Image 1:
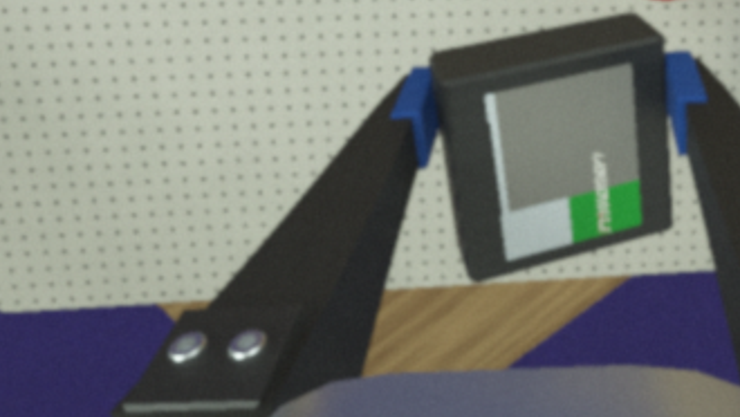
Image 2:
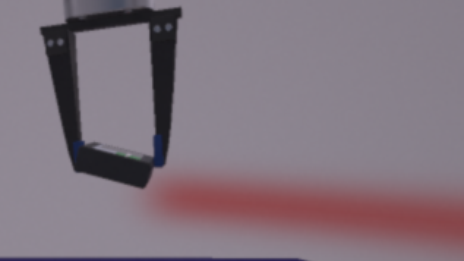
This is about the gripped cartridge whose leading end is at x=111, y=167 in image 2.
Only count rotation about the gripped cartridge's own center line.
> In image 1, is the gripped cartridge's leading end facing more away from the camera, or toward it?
Away
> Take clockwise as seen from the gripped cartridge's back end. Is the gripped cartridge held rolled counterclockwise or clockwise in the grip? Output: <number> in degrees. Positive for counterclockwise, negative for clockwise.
18
